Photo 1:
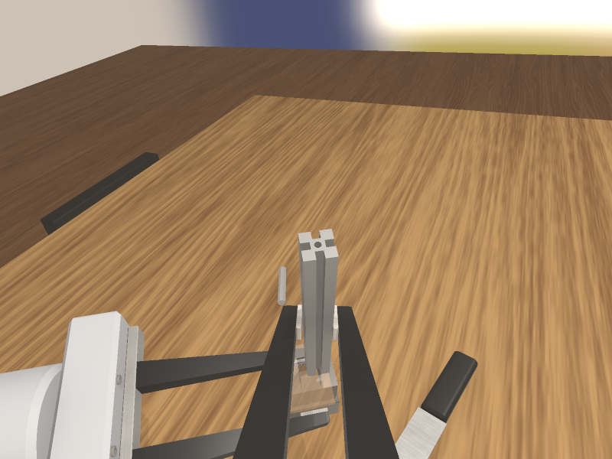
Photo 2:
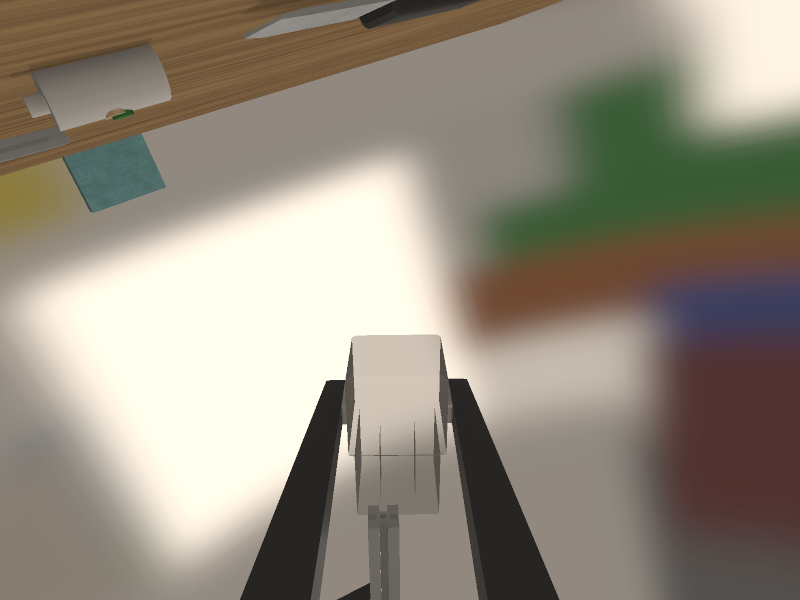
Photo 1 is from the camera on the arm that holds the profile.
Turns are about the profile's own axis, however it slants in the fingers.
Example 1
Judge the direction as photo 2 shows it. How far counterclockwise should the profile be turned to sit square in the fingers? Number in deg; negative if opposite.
+10.4
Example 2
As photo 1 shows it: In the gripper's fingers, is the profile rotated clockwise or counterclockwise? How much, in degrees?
10.4 degrees counterclockwise
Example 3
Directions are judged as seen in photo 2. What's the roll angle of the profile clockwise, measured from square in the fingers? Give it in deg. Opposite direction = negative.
+10.4
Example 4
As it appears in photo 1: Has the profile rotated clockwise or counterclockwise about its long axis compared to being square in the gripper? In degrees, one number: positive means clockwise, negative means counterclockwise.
-10.4
